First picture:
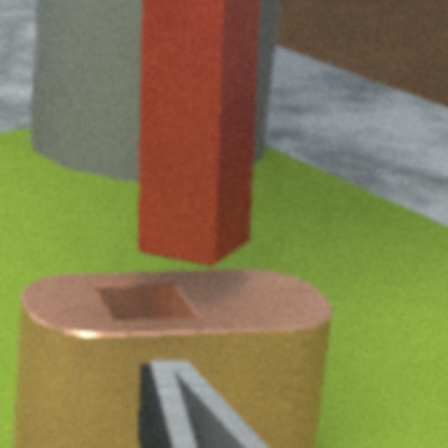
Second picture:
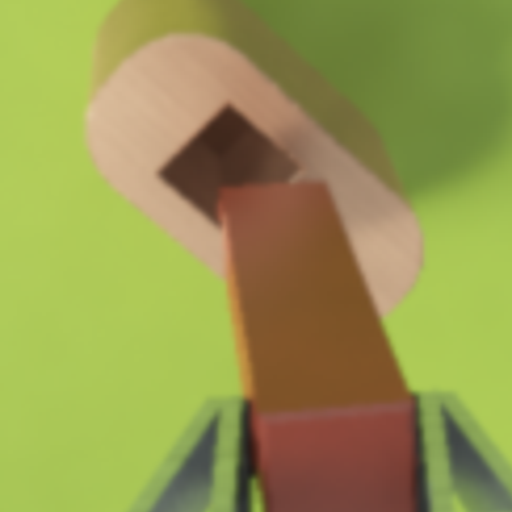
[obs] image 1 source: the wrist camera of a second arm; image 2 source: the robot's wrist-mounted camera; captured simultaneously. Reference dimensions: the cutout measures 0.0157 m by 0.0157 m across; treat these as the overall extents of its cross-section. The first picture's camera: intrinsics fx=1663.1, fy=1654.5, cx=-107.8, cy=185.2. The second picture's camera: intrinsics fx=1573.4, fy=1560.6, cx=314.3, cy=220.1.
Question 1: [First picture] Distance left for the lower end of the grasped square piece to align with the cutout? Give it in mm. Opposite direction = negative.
8
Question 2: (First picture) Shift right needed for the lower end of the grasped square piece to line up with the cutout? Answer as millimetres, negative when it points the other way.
-8
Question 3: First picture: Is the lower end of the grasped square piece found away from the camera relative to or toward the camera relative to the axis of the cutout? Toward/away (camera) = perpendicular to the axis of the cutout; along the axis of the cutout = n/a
Away
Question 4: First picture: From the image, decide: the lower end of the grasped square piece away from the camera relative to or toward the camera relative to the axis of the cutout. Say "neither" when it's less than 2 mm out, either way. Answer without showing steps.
Away
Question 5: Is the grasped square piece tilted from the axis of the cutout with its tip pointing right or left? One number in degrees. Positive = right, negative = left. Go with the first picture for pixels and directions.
3
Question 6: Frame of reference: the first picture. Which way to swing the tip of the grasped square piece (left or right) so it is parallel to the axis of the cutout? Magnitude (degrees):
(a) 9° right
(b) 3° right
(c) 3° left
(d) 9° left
c
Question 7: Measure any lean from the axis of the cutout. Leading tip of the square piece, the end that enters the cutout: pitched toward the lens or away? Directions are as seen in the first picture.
Toward the lens
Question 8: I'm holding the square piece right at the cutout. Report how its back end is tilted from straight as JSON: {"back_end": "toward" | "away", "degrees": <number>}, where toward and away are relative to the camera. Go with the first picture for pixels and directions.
{"back_end": "away", "degrees": 2}
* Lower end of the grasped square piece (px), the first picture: (193, 248)
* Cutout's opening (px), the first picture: (145, 300)
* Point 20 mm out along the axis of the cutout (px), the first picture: (153, 201)
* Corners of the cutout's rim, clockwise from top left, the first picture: (94, 285), (173, 283), (198, 316), (115, 319)
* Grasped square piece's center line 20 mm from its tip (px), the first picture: (197, 145)
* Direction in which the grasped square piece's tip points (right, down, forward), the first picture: [0.03, 0.95, 0.30]
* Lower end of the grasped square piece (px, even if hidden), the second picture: (275, 232)
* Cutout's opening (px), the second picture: (230, 171)
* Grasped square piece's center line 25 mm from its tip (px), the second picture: (291, 292)
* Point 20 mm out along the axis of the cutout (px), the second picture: (238, 220)
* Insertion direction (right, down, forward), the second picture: [-0.10, -0.37, 0.92]
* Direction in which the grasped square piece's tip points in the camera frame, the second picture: [-0.11, -0.31, 0.95]
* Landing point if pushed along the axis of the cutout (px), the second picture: (269, 207)
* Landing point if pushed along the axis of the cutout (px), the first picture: (189, 299)
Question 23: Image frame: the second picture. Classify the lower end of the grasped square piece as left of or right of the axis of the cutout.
Right
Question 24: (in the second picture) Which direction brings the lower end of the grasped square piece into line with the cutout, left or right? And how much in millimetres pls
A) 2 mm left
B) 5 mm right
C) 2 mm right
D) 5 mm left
D
